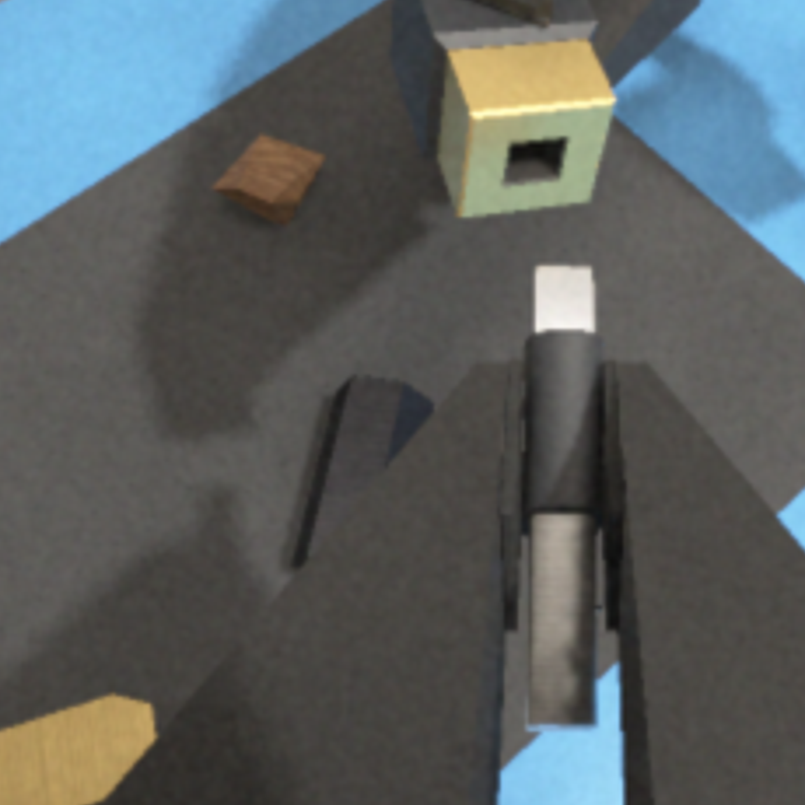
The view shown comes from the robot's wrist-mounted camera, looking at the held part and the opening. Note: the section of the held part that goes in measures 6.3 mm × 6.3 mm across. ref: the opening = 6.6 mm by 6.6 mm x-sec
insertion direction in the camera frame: [-0.29, -0.79, 0.54]
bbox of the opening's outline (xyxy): [505, 138, 565, 184]
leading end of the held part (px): (562, 278)
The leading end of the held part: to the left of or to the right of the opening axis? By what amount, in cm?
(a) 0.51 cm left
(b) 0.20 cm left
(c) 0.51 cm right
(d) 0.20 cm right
b
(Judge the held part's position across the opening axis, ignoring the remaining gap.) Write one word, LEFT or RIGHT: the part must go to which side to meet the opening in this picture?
RIGHT
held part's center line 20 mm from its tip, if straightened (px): (618, 422)
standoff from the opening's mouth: 1.36 cm
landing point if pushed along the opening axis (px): (529, 192)
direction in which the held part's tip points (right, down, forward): [0.00, -0.92, 0.40]
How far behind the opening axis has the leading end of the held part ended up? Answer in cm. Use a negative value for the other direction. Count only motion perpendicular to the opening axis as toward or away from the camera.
0.48
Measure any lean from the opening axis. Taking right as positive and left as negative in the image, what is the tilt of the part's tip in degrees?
19.2°
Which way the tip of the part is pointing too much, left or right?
It points too much to the right.
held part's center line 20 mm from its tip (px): (561, 444)
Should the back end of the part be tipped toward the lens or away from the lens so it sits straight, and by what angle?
Toward the lens, 7.3°
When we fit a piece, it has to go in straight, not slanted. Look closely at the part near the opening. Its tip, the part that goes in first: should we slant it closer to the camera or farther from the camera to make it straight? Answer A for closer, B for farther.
B
